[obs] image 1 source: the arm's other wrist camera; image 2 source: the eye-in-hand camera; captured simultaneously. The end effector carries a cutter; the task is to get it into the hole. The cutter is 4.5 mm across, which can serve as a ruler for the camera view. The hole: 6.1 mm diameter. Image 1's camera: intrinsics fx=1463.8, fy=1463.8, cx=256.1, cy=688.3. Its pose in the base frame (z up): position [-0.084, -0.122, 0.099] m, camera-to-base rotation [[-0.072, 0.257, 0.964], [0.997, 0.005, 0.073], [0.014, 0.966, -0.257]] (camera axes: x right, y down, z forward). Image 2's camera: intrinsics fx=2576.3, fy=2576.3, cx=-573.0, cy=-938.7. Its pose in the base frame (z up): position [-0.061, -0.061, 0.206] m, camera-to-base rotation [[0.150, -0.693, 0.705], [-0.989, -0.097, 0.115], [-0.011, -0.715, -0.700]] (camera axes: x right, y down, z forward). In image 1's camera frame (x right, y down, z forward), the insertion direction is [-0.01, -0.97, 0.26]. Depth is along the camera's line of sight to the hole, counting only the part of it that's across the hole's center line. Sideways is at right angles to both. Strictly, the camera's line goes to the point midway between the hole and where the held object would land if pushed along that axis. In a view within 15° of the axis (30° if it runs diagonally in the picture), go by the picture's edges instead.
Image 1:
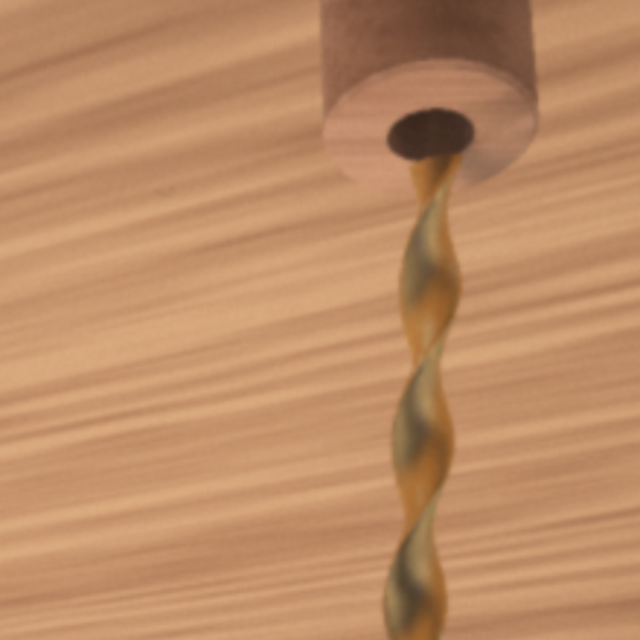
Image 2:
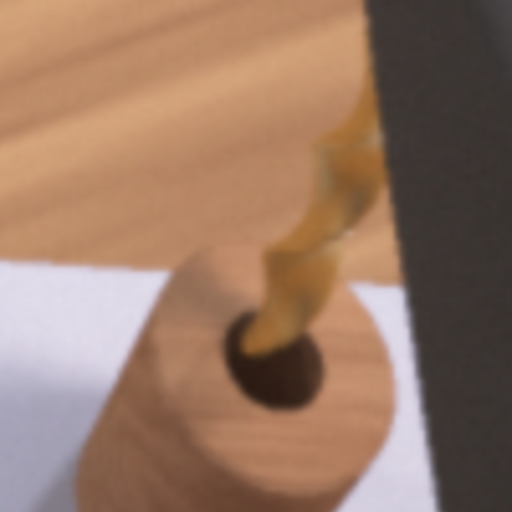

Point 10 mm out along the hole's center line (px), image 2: [310, 299]
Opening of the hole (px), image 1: [430, 136]
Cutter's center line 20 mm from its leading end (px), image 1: [422, 442]
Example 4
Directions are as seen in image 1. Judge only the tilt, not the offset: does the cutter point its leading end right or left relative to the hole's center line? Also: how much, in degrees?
5.4° right
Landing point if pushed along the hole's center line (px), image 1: [435, 145]
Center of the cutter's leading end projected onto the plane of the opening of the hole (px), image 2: [263, 340]
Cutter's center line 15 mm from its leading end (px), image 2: [334, 194]
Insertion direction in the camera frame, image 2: [0.01, 0.71, 0.70]
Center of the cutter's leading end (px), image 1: [436, 163]
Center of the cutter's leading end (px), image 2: [268, 332]
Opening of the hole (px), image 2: [273, 360]
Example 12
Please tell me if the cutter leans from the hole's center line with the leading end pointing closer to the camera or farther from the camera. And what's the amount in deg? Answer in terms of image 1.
9.3° closer
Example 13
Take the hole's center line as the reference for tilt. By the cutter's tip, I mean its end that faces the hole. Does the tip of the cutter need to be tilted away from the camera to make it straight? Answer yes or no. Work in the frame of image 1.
yes
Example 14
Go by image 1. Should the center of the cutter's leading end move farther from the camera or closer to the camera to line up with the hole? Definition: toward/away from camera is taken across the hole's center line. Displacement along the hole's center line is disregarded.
Closer
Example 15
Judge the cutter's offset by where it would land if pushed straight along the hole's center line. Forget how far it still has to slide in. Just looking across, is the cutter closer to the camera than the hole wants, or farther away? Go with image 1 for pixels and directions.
farther away
